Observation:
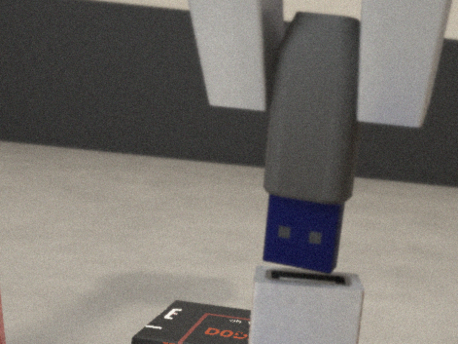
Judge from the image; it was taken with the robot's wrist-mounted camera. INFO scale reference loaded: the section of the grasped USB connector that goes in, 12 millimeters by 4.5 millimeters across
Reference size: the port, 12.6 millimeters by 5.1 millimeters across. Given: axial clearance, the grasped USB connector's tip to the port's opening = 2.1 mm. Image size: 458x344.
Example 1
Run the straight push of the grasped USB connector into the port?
No. Swing the grasped USB connector's tail end 3 degrees to the far side, pivoting on its tip. Turn it 18 degrees counterclockwise, as seen from its tail end. Move the grasped USB connector 1.7 mm right. Then push it straight in.
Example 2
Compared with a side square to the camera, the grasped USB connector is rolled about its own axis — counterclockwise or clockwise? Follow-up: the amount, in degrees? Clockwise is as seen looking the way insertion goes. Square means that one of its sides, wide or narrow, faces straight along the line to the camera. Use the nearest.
clockwise, 14 degrees
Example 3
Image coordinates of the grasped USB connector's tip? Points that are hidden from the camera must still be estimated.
(299, 264)
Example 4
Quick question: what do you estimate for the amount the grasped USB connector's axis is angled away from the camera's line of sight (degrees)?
73 degrees
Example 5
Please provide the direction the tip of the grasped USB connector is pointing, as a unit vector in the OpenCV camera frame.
[-0.12, 0.96, 0.27]
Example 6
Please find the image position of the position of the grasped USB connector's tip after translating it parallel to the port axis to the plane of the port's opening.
(298, 276)
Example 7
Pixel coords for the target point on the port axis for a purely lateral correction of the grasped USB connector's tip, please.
(309, 265)
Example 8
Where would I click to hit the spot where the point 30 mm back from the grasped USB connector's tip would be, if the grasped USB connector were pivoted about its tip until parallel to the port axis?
(317, 81)
